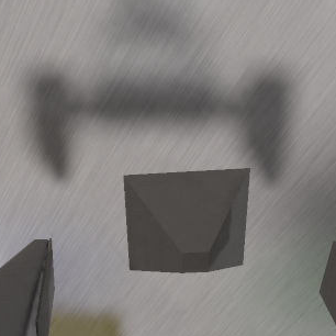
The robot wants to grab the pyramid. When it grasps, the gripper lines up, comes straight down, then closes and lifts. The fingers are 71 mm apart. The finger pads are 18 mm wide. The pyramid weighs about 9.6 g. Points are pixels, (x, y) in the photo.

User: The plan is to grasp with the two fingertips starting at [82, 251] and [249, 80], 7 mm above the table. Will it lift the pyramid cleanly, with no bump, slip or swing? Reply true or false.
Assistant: false
